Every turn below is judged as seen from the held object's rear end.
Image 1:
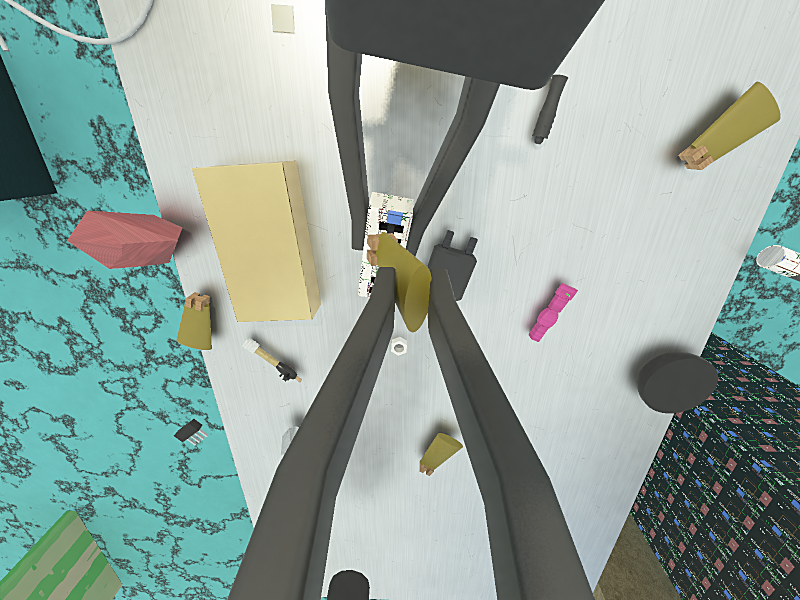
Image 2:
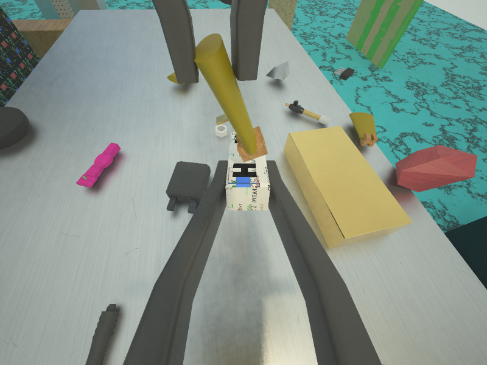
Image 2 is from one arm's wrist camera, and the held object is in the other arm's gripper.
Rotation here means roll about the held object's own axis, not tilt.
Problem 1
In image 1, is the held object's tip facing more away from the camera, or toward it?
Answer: Away
